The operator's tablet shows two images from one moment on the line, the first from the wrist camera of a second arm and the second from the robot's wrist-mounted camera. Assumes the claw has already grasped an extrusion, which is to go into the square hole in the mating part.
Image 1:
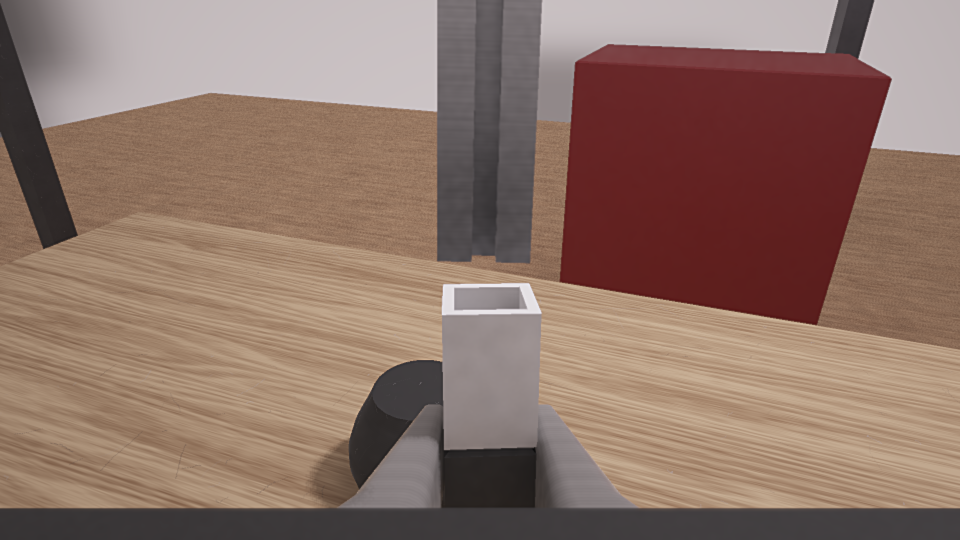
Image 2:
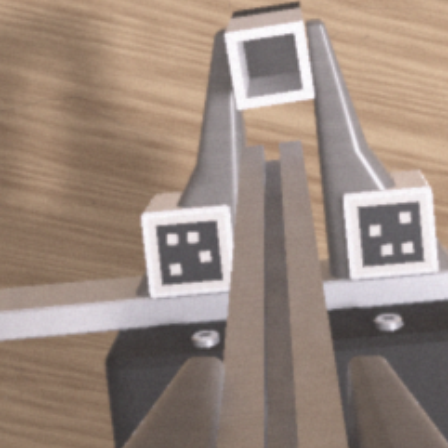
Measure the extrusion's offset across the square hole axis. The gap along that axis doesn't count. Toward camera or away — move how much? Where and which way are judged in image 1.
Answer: 16.2 mm away from the camera.
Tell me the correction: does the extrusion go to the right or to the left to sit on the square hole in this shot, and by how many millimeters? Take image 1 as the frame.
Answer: To the right, 0.7 millimeters
